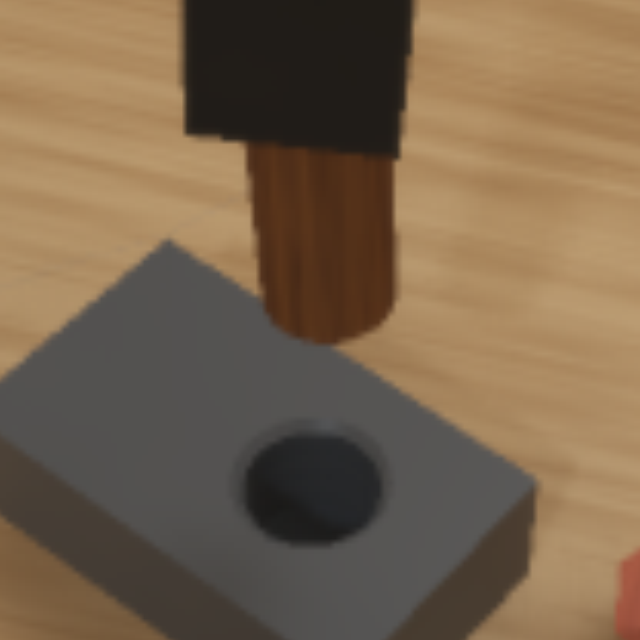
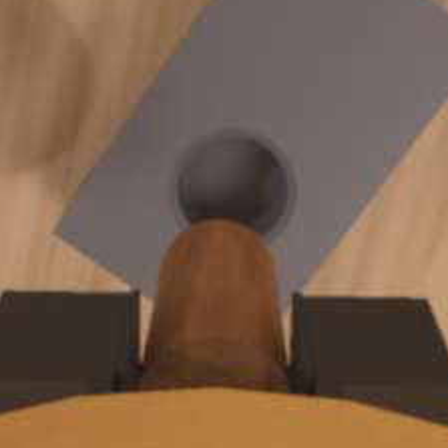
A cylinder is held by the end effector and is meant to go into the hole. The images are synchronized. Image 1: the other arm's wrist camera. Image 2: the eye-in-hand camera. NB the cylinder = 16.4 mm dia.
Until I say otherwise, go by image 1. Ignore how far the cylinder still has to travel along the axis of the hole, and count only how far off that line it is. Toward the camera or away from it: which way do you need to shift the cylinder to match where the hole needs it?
Away
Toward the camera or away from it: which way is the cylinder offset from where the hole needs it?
Toward
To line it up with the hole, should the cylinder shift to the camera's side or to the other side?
the other side
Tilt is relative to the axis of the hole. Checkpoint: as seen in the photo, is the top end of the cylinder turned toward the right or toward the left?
left
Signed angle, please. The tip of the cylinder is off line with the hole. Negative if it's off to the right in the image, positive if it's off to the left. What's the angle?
-2°
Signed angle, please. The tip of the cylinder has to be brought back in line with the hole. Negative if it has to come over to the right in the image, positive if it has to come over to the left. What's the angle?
2°
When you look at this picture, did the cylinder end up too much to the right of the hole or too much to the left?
right
